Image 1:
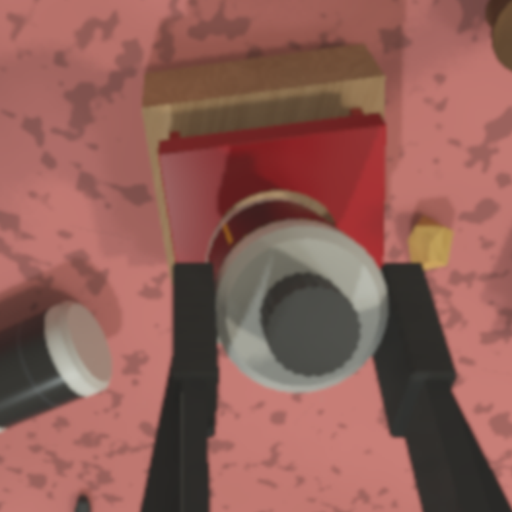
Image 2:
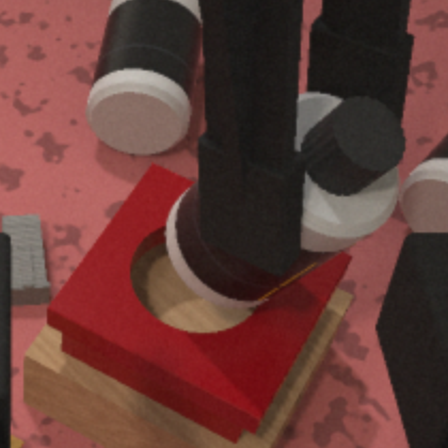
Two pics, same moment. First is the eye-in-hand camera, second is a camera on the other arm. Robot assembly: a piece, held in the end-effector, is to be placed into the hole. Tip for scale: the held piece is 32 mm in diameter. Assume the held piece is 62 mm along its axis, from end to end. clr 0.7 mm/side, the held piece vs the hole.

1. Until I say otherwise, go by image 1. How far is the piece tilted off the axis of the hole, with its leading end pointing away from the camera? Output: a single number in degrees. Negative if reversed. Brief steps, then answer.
If it were straight, the piece would be seen about 33° from end-on
It's seen about 13° from end-on
Its tail end leans 33 - 13 = 20° nearer to the camera, so its leading end points further from the camera
So: 20

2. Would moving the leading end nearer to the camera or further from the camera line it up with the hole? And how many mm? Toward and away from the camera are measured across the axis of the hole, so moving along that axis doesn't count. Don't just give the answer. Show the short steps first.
Image 1: leading end at (271, 262), hole at (275, 248)
Image 2: leading end at (224, 247), hole at (197, 274)
Let g be the gap along the axis, d the offset away from image 1's camera, and s the offset to the right in image 1
s ≈ -1.6 mm
In image 1 it looks 2.9 mm out along the axis: 0.53 g + 0.85 d + 0.01 s = 2.9
In image 2 it looks 4.7 mm across the axis (right is positive): -0.98 d - 0.18 s = 4.7
Solving: g = 12.7 mm, d = -4.5 mm
So: further, 4.5 mm

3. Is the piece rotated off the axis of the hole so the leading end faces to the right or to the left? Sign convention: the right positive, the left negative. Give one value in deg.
-5
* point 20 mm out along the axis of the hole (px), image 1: (284, 292)
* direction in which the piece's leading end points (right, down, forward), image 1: [0.01, -0.24, 0.97]
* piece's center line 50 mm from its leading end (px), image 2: (336, 159)
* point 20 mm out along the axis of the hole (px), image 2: (208, 227)
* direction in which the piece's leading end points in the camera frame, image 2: [-0.29, 0.32, 0.90]
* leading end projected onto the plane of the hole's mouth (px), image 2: (216, 276)
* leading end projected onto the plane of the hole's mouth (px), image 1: (266, 235)
